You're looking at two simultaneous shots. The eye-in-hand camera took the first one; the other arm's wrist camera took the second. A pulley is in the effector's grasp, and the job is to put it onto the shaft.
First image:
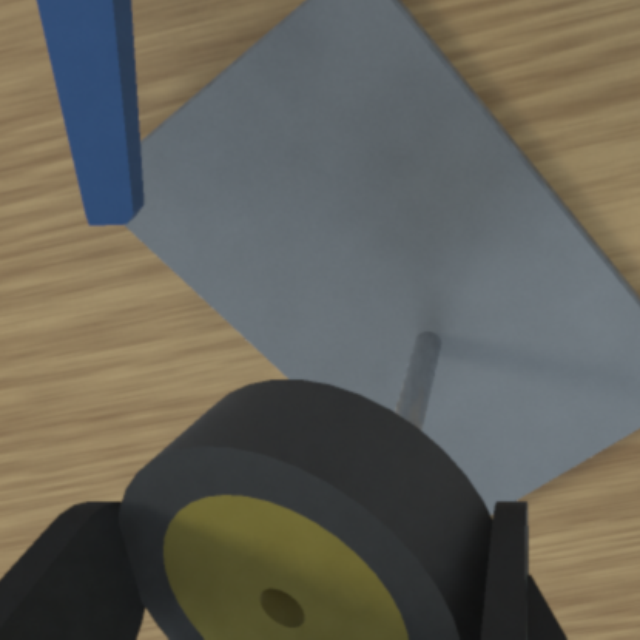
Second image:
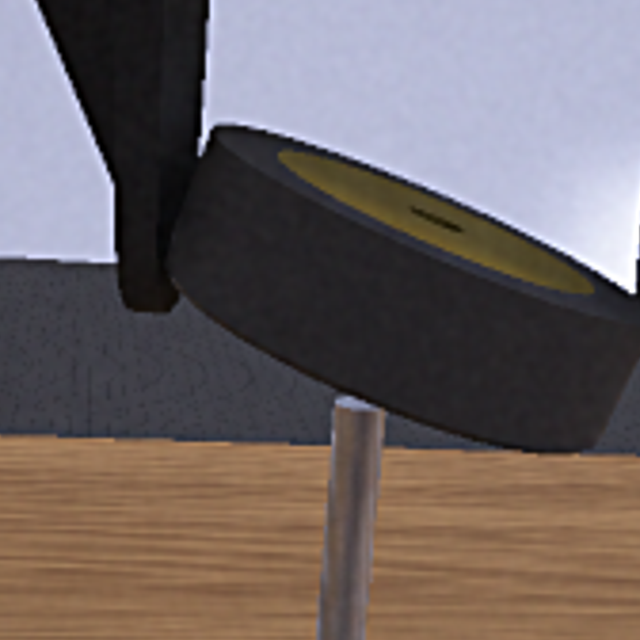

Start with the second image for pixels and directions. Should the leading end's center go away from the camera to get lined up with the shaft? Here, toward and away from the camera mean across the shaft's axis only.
yes

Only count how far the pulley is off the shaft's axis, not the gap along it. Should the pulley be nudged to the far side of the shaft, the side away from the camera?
Yes

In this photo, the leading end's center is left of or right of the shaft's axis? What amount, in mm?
right, 1.9 mm

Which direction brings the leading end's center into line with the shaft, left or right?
left

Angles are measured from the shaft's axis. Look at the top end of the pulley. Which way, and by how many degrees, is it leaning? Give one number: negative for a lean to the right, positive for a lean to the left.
-18°

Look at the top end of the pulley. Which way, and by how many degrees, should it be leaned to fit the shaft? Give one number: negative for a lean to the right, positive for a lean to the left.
+18°
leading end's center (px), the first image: (344, 523)
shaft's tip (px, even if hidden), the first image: (379, 534)
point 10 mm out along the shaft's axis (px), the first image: (365, 589)
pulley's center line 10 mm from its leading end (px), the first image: (301, 582)
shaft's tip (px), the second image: (360, 403)
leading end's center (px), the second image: (383, 349)
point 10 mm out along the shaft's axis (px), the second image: (368, 312)
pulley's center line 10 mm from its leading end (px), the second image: (422, 257)
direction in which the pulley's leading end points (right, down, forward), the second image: [-0.39, 0.88, 0.26]
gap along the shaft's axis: 8.5 mm
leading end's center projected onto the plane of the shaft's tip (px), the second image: (376, 431)
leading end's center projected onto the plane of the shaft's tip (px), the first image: (358, 478)
